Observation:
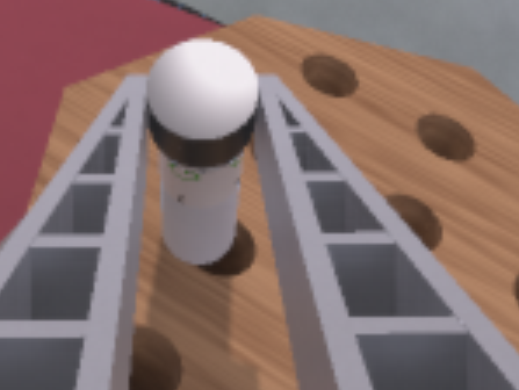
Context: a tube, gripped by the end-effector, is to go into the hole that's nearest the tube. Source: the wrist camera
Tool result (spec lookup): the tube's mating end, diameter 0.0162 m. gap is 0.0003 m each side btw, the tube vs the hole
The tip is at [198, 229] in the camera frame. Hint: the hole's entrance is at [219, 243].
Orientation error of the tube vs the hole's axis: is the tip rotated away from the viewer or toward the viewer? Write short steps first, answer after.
Tip at [198, 229]
50 mm back along its center line: [201, 120]
If it were straight, that would be at [257, 63]
The difference has a component of 60.2 px toward the viewer
At about 3.63 px/mm, that's 60.2 / 3.63 = 16.6 mm
Its back end leans asin(16.6 / 50) = 19° that way, so its tip points away from the viewer
Final answer: Away

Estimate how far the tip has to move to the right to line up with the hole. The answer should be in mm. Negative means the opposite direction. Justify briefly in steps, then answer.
Tip at [198, 229], hole at [219, 243]
Gap along the axis ≈ 2.7 mm
Pushed straight in, it lands at [195, 236]
Its miss has a component of 24.6 px to the left
Scale that way ≈ 4.55 px/mm
Offset = 24.6 / 4.55 = 5.4 mm
Final answer: 5.4

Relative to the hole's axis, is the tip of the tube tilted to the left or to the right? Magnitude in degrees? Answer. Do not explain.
7° right
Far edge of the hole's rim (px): [229, 215]
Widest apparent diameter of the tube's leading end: 66 px
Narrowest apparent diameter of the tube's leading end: 64 px
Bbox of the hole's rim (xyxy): [182, 212, 256, 276]
